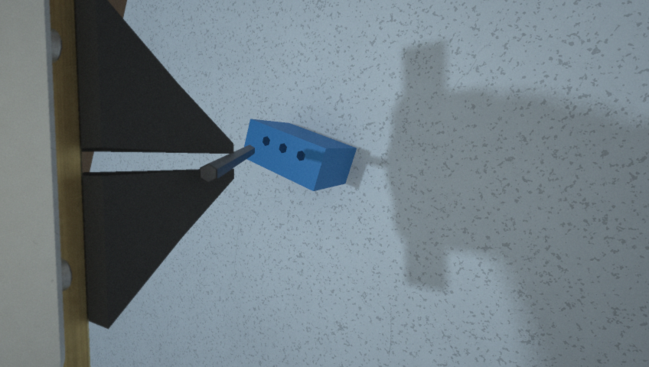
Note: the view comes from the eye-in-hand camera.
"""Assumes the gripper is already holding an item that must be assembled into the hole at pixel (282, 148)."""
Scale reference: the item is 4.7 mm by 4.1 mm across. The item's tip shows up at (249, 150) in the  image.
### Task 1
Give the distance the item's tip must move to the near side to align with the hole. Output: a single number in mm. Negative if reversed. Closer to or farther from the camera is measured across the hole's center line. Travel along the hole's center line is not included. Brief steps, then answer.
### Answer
Leading end at (249, 150), hole at (282, 148)
Gap along the axis ≈ 29.8 mm
Pushed straight in, it lands at (293, 149)
Its miss has a component of 10.4 px to the near side
Scale that way ≈ 1.66 px/mm
Offset = 10.4 / 1.66 = 6.3 mm
=> -6.3
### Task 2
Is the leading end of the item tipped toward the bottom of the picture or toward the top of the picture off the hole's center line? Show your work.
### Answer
Leading end at (249, 150)
50 mm back along its center line: (212, 171)
If it were straight, that would be at (115, 152)
The difference has a component of 18.8 px toward the bottom of the picture
At about 3.99 px/mm, that's 18.8 / 3.99 = 4.7 mm
Its back end leans asin(4.7 / 50) = 5° that way, so its leading end points toward the top of the picture
=> Up
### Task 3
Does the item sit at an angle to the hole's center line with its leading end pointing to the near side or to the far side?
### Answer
Far side
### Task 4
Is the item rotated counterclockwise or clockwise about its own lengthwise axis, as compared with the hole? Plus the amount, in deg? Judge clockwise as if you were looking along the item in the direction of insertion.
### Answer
Hard to tell from this view: somewhere between 6 deg clockwise and 25 deg counterclockwise. A closer look or another angle would help.
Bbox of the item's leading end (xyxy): [244, 144, 254, 155]
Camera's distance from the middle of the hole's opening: 15.4 cm
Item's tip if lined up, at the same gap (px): (238, 148)
